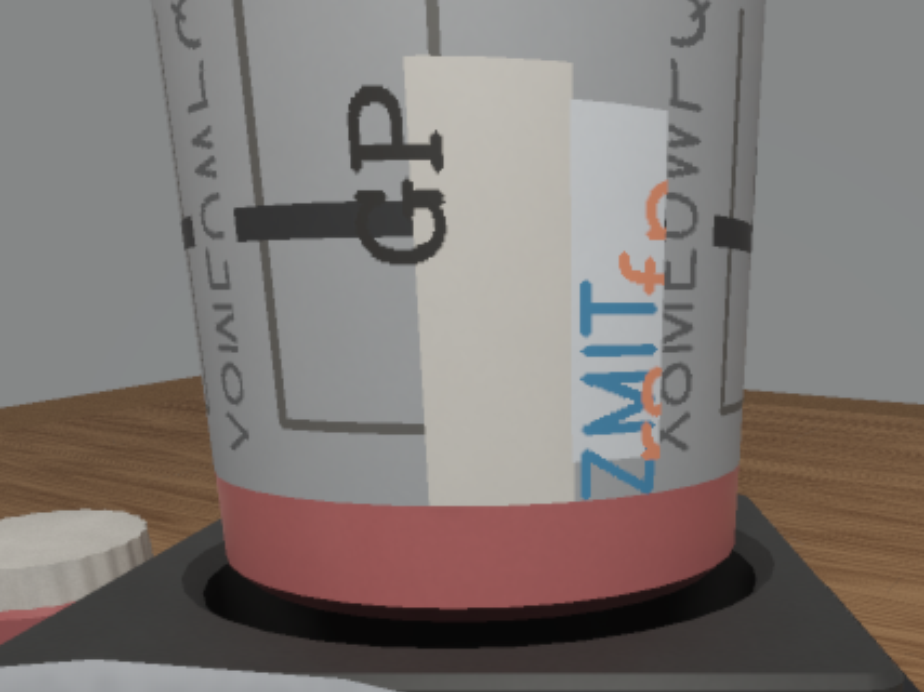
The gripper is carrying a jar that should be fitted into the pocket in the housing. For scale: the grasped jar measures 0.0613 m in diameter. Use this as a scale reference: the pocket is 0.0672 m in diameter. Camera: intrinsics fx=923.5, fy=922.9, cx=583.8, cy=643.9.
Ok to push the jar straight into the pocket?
Yes. It's lined up and straight, so slide it straight in.

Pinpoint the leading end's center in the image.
(487, 549)

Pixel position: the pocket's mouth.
(486, 551)

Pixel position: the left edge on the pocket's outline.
(211, 558)

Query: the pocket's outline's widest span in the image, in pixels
556

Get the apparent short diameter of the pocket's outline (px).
140

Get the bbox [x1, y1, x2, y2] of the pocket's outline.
[201, 500, 756, 640]

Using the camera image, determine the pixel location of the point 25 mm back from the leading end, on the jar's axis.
(479, 341)

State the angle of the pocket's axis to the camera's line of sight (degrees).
75.9

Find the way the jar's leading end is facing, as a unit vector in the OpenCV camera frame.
[0.00, 0.94, 0.34]

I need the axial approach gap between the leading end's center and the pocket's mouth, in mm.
0

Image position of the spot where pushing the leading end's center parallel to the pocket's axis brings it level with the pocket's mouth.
(487, 550)
